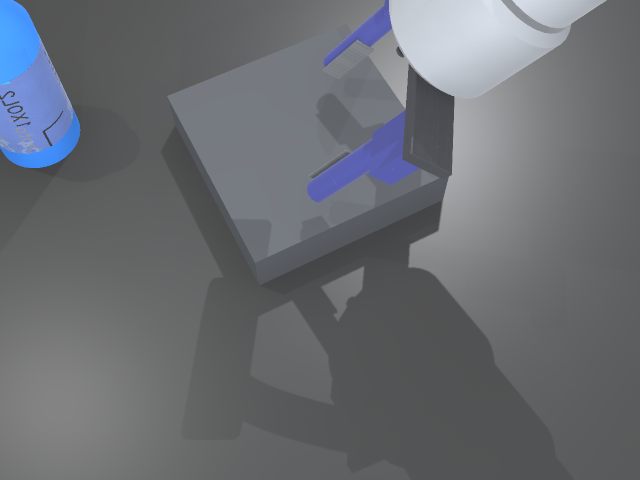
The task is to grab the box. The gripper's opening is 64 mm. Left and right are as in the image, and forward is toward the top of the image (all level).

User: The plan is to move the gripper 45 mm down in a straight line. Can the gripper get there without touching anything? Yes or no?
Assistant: No
